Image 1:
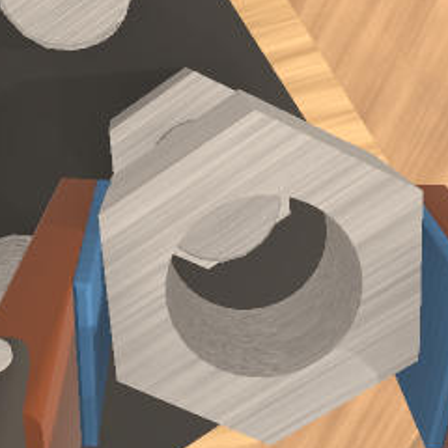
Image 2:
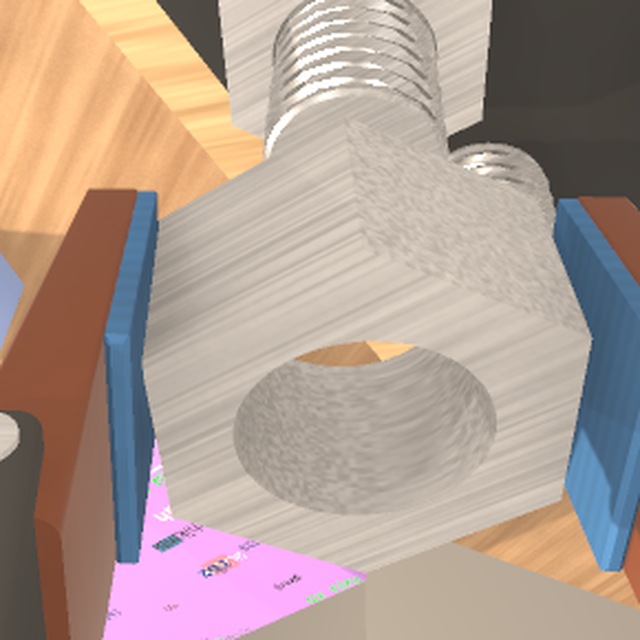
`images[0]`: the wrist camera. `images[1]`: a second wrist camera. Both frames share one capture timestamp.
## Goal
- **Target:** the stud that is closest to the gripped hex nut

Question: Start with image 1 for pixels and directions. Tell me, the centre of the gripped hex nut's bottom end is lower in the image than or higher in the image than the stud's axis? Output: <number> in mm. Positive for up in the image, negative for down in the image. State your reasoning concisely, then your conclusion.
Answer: Leading end at [246, 236], stud at [219, 201]
Gap along the axis ≈ 22.1 mm
Pushed straight on, it lands at [224, 202]
Its miss has a component of 0.4 px down in the image
Scale that way ≈ 5.34 px/mm
Offset = 0.4 / 5.34 = 0.1 mm
Answer: -0.1

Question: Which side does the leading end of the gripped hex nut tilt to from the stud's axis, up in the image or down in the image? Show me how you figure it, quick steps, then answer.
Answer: Leading end at [246, 236]
20 mm back along its center line: [263, 288]
If it were straight, that would be at [276, 281]
The difference has a component of 6.7 px down in the image
At about 7.67 px/mm, that's 6.7 / 7.67 = 0.9 mm
Its rear end leans asin(0.9 / 20) = 3° that way, so its leading end points up in the image
Answer: up

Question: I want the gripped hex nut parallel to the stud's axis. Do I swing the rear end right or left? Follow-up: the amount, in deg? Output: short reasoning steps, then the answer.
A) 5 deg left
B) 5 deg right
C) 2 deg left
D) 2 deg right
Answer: Leading end at [246, 236]
20 mm back along its center line: [263, 288]
If it were straight, that would be at [276, 281]
The difference has a component of 12.7 px left
At about 8.01 px/mm, that's 12.7 / 8.01 = 1.6 mm
Its rear end leans asin(1.6 / 20) = 5° that way, so its leading end points right
Answer: B
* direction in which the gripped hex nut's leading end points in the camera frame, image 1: [0.00, -0.27, 0.96]
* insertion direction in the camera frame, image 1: [-0.08, -0.23, 0.97]
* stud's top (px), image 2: [354, 168]
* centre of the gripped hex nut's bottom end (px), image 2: [346, 288]
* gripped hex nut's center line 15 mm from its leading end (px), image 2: [358, 391]
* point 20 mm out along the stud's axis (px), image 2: [354, 276]
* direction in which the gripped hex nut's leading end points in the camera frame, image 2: [0.01, -0.61, 0.79]
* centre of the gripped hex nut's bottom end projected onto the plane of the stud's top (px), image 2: [347, 167]

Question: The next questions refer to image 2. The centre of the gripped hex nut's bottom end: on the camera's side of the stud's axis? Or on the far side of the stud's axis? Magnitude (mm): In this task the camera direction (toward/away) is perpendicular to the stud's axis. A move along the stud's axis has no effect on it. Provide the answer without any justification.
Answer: 0.1 mm to the camera's side
